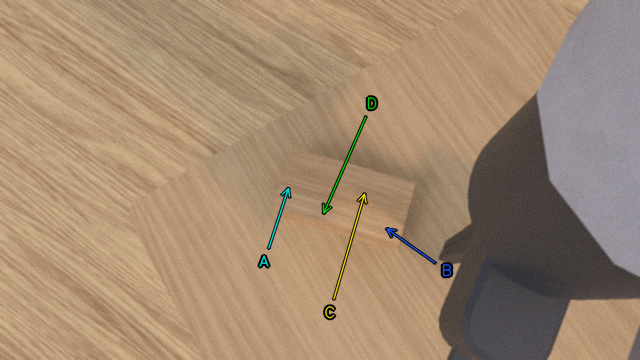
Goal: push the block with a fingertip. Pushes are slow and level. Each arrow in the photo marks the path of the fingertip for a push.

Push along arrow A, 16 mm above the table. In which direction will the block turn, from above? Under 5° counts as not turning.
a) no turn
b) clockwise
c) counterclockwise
b
